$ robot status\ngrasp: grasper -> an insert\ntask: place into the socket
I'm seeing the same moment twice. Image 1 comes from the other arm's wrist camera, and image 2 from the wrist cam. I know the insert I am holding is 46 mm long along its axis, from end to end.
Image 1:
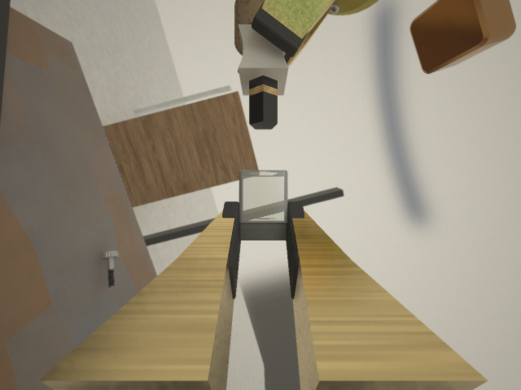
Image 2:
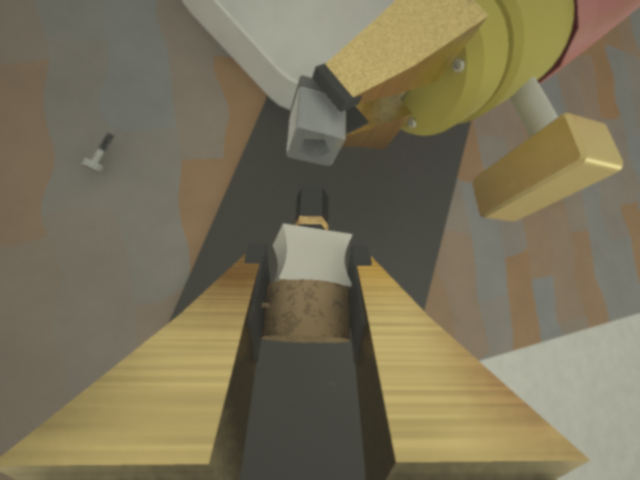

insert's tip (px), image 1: (263, 126)
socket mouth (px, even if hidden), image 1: (263, 173)
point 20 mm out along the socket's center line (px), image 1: (263, 121)
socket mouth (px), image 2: (314, 148)
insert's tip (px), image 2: (312, 193)
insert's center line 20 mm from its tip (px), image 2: (310, 249)
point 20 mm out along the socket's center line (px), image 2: (312, 197)
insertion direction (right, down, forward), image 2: [0.03, -0.92, 0.39]
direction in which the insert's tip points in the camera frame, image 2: [0.02, -0.92, 0.38]
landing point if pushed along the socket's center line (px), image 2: (314, 148)
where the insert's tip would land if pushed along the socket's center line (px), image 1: (263, 173)
